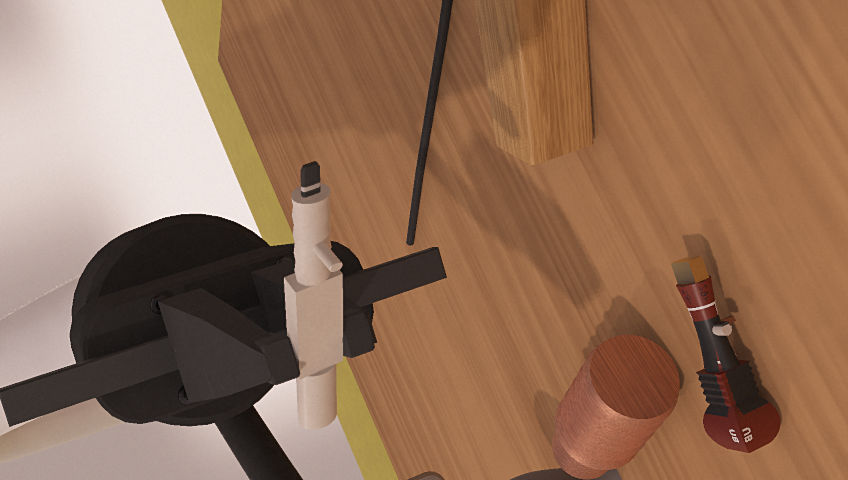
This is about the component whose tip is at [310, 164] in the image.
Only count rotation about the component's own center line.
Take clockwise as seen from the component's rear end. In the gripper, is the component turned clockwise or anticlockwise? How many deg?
Clockwise, 5.4°
